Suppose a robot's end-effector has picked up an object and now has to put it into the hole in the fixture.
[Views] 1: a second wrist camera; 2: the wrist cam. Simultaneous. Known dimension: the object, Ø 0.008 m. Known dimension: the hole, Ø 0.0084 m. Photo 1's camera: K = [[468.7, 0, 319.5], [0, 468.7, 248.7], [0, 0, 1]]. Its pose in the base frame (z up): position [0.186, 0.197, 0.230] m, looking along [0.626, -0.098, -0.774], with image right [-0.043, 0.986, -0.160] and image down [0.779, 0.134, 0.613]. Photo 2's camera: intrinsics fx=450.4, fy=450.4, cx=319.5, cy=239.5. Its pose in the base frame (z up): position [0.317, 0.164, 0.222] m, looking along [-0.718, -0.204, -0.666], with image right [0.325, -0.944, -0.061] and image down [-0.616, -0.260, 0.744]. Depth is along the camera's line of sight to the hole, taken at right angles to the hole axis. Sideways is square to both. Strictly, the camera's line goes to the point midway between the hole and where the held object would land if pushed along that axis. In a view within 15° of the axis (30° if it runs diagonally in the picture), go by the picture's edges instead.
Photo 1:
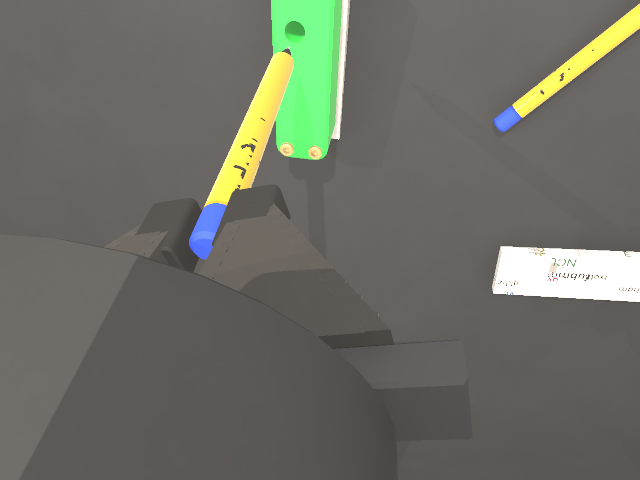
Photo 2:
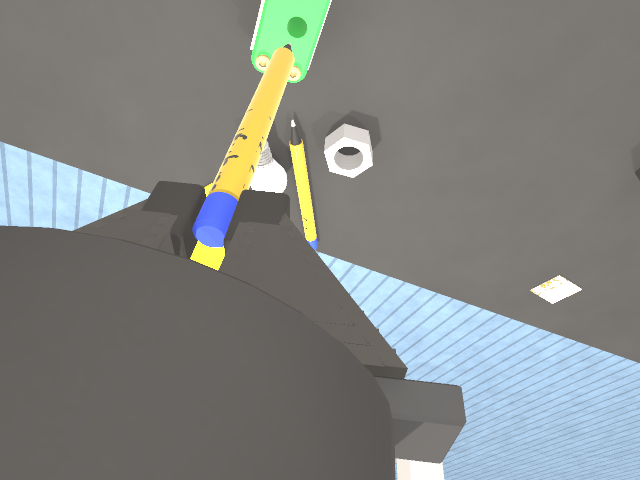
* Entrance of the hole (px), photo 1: (294, 32)
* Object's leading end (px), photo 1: (288, 47)
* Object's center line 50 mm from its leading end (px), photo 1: (263, 110)
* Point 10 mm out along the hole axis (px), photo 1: (289, 41)
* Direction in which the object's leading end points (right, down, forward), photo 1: [0.10, -0.68, 0.73]
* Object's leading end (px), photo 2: (289, 43)
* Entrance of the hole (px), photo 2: (297, 27)
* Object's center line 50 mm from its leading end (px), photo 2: (265, 103)
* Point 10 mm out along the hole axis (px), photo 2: (295, 36)
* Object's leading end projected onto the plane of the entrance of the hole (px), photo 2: (293, 27)
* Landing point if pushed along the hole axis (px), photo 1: (298, 31)
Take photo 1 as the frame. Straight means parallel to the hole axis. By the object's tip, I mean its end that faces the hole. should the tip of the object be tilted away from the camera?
no
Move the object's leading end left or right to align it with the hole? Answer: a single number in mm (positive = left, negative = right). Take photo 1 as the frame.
+1.0
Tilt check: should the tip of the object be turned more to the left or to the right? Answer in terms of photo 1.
right
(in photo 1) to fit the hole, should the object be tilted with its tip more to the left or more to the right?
right
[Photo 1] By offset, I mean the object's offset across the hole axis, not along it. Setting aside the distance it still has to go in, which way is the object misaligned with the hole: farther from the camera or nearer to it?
Nearer
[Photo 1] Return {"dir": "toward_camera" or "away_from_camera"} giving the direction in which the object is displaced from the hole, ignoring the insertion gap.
{"dir": "toward_camera"}
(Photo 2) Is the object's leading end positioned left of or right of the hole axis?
Left
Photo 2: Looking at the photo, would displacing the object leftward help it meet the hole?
No
